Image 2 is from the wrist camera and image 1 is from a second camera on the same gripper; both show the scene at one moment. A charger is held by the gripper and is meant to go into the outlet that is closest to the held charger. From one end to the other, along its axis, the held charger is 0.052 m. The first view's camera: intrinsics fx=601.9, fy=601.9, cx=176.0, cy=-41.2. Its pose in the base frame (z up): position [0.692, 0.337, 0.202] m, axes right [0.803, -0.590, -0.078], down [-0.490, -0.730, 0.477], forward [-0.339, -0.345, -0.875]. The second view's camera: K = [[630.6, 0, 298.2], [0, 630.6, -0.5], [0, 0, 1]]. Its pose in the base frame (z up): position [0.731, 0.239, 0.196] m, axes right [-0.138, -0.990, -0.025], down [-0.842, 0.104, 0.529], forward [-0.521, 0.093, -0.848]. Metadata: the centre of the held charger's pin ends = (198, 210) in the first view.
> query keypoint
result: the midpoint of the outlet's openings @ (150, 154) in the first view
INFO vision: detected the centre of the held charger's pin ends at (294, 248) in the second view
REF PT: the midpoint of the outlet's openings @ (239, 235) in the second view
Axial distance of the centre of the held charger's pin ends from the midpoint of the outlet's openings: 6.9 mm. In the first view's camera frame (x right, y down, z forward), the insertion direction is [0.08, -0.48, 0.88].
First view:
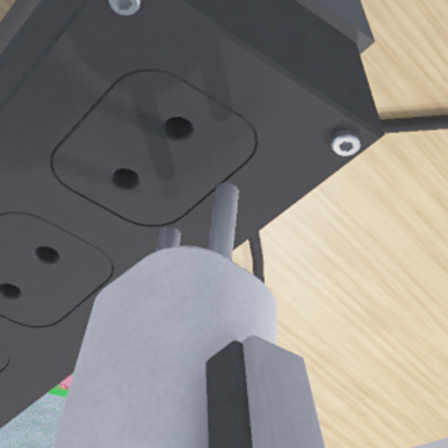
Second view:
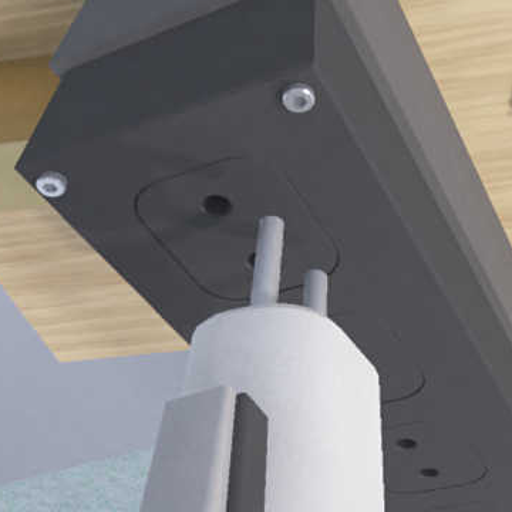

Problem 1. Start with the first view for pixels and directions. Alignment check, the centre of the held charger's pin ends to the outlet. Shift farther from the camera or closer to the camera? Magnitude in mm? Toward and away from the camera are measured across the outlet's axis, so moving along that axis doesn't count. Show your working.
The first view: tip at (198, 210), outlet at (150, 154)
The second view: tip at (294, 248), outlet at (239, 235)
Let g be the gap along the axis, d the offset away from the first view's camera, and s the offset to the right in the first view
s ≈ 10.8 mm
In the first view it looks 9.2 mm out along the axis: 0.73 g + 0.68 d - 0.04 s = 9.2
In the second view it looks 10.7 mm across the axis (right is positive): 0.91 d + 0.43 s = 10.7
Solving: g = 7.0 mm, d = 6.7 mm
So: 6.7 mm closer
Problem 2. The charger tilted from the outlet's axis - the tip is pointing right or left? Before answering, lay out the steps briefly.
Tip at (198, 210)
30 mm back along its center line: (171, 370)
If it were straight, that would be at (189, 371)
The difference has a component of 17.3 px left
At about 6.35 px/mm, that's 17.3 / 6.35 = 2.7 mm
Its rear end leans asin(2.7 / 30) = 5° that way, so its tip points right
So: Right
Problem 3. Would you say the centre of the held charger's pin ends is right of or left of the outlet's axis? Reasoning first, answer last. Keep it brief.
Tip at (198, 210), outlet at (150, 154)
Gap along the axis ≈ 6.9 mm
Pushed straight in, it lands at (199, 183)
Its miss has a component of 51.7 px right
Scale that way ≈ 4.8 px/mm
Offset = 51.7 / 4.8 = 10.8 mm
So: Right
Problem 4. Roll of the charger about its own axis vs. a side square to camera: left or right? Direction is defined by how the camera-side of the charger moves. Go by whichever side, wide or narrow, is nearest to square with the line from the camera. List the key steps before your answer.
Across its tip, its midline runs from (190, 205) to (206, 216)
Square to the camera, that would run from (188, 208) to (208, 212)
So it's rolled about 31° right
So: Right
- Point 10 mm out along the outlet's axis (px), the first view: (144, 194)
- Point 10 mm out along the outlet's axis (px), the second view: (233, 279)
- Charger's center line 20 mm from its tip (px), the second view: (287, 360)
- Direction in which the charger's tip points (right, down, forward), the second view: [0.05, -0.60, 0.80]
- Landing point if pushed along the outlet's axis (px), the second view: (295, 218)
